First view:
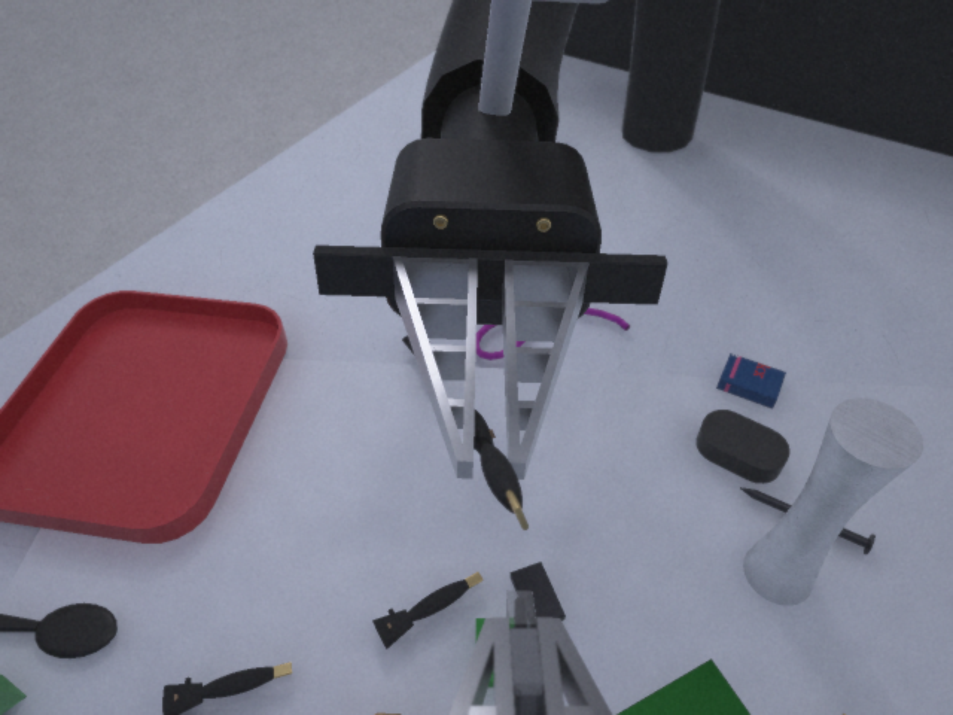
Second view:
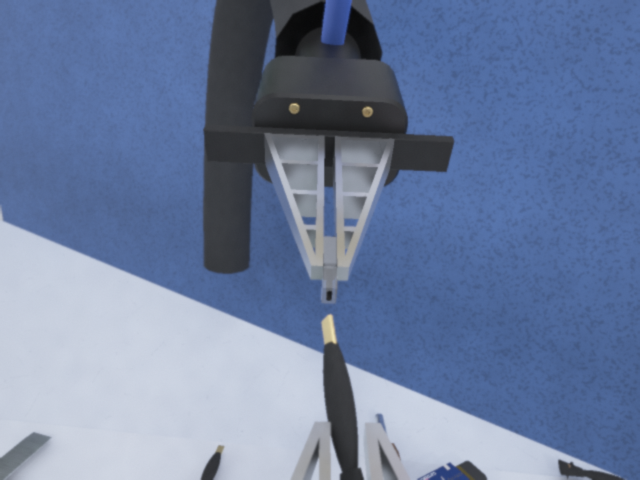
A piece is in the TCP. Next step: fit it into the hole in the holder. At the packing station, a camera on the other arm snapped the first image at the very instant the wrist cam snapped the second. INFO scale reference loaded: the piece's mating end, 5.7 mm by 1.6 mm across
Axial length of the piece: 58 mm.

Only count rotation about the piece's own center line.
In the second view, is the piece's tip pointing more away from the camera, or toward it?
Away
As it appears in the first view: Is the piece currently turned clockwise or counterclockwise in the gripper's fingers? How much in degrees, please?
24 degrees counterclockwise
